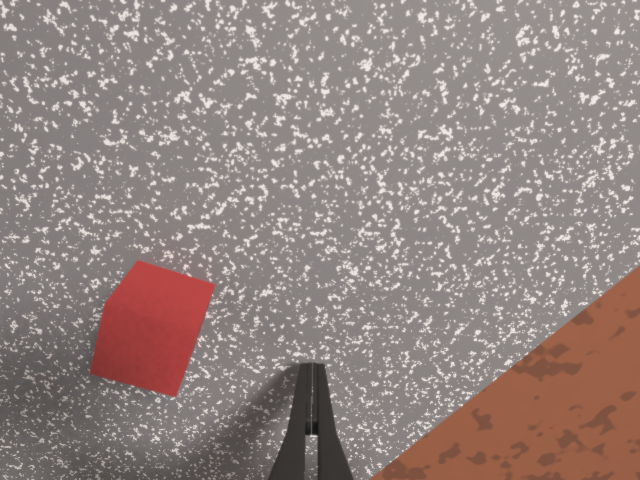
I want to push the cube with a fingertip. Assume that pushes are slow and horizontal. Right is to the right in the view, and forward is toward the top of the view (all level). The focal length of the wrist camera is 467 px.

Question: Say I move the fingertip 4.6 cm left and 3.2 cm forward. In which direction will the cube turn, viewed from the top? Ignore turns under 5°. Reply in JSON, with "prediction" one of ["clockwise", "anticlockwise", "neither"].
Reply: {"prediction": "anticlockwise"}

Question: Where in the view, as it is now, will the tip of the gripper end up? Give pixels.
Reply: (169, 291)

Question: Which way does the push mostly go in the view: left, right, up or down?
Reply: left

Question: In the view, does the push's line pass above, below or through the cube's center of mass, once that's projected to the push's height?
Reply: Above it
